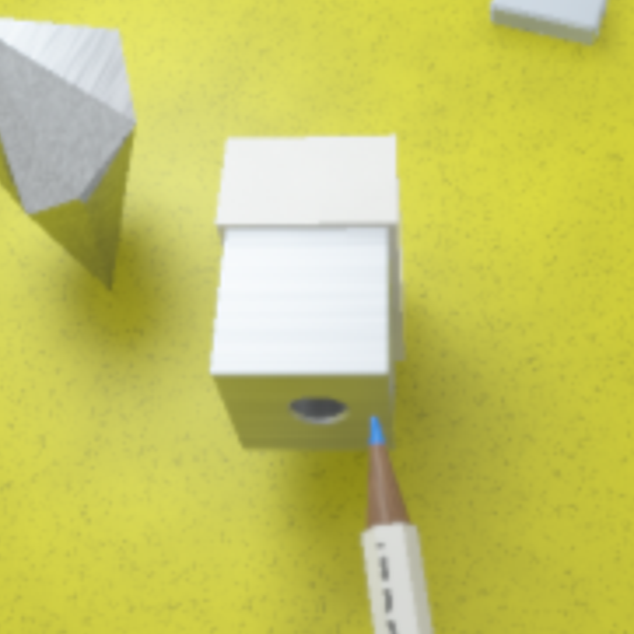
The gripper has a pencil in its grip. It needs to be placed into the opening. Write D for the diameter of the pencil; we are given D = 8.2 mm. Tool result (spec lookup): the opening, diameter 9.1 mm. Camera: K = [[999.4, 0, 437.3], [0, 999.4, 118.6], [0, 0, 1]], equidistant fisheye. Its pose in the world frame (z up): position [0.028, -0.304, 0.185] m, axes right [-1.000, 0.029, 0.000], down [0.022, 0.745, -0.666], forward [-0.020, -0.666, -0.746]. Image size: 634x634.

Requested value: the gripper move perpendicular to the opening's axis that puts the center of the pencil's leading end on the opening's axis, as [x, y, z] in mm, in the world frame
[9.7, 0.0, -8.0]
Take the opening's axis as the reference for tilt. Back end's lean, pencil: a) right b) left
a
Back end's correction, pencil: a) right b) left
b
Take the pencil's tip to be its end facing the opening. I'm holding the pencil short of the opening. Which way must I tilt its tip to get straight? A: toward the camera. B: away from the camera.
B
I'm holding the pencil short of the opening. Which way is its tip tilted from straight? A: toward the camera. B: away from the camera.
A
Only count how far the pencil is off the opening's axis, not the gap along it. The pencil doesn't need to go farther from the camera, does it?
Yes, it does.
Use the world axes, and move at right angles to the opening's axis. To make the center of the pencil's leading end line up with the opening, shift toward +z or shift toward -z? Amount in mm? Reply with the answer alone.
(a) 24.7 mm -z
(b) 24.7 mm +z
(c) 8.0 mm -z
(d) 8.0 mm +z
c
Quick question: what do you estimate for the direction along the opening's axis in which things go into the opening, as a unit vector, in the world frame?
[0.00, -1.00, 0.00]
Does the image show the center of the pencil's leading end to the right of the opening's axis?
Yes
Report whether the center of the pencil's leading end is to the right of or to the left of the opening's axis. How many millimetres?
Right, 8.9 mm
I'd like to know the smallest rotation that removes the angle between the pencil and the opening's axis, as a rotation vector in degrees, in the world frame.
[5, 0, -7]
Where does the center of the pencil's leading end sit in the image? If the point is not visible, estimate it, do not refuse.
(374, 417)
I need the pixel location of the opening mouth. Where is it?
(318, 410)
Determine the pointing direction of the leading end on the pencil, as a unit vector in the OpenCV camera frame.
[-0.15, -0.79, 0.59]
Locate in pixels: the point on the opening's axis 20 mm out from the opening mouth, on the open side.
(314, 524)
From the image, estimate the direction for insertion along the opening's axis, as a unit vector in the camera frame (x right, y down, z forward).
[-0.03, -0.75, 0.67]
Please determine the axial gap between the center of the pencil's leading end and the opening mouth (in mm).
5.1 mm
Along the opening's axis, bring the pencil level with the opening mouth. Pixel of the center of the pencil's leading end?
(374, 388)
